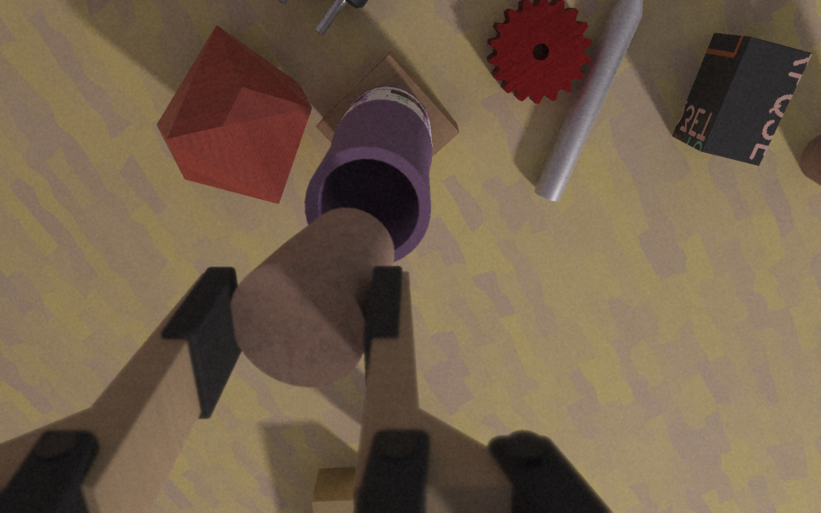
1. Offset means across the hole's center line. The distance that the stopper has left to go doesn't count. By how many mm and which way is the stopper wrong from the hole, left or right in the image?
1.6 mm left

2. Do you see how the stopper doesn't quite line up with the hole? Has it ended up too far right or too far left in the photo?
It's ended up too far left.

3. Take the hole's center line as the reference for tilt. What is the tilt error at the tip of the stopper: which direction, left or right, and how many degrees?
Right, 8.7°

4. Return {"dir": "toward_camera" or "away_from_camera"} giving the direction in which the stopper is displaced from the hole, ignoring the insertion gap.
{"dir": "away_from_camera"}
